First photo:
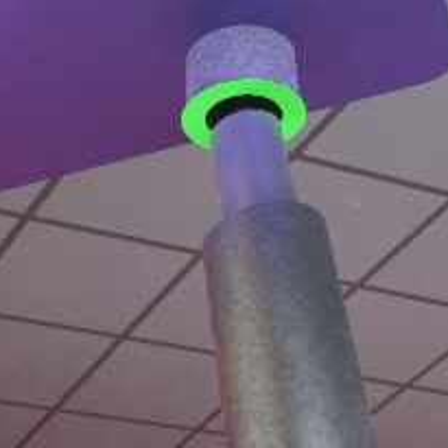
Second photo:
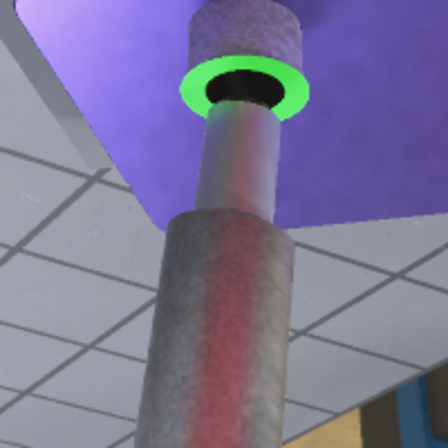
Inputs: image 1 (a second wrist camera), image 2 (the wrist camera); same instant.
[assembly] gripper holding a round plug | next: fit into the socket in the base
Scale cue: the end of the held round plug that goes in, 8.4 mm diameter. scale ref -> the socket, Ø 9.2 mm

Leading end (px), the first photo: [244, 124]
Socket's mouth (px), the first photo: [244, 117]
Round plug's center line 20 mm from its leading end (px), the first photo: [275, 297]
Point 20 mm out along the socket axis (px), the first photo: [253, 294]
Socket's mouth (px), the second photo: [244, 91]
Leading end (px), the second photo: [245, 109]
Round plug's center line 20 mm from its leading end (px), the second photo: [223, 301]
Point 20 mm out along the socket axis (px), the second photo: [246, 279]
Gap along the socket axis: 2 mm
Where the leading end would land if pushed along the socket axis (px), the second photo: [245, 96]
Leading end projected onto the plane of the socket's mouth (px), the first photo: [243, 112]
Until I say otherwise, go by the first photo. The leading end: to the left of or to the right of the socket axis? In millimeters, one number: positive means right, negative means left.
0
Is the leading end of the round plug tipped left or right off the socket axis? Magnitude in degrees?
6° left
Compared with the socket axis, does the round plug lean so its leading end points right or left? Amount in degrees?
6° left
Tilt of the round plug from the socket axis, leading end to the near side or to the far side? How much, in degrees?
3° to the far side
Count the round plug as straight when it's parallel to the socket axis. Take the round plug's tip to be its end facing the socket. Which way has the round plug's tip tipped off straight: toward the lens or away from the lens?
Away from the lens, by 3°.
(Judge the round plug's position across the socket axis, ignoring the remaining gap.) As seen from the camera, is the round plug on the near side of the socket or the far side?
near
